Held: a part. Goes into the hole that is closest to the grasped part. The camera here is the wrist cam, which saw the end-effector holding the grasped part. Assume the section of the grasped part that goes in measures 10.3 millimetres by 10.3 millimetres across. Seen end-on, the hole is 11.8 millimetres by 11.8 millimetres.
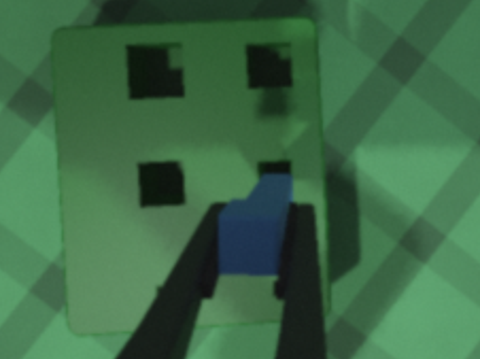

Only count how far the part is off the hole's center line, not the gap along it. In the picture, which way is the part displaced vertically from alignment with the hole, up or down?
Down
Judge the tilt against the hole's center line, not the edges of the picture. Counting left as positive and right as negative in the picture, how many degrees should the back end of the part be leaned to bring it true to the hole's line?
-2.9°
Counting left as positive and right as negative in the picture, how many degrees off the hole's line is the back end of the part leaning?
2.9°
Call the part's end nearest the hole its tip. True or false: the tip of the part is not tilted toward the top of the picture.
False
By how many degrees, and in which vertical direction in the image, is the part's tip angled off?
2.5° up
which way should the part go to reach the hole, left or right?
left
